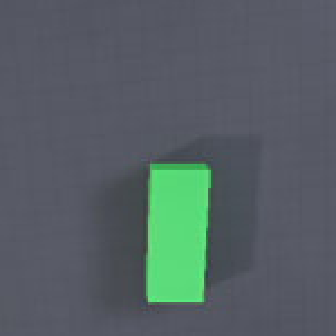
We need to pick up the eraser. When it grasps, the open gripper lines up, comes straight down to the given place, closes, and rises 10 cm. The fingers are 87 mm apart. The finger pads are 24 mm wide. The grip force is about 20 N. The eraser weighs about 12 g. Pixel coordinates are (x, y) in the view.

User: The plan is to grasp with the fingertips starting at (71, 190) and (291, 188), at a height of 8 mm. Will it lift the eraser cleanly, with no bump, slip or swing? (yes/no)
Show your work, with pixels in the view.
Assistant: Way in: clear.
The fingers overlap it by 5 mm from their tips.
Width at the pads: 21 mm
Once gripped, the pads press on it head-on.
Weight: about 12 g
Center of mass: (176, 233), 19 mm horizontally from the middle of where it's gripped
The pads can hold that.
Answer: yes
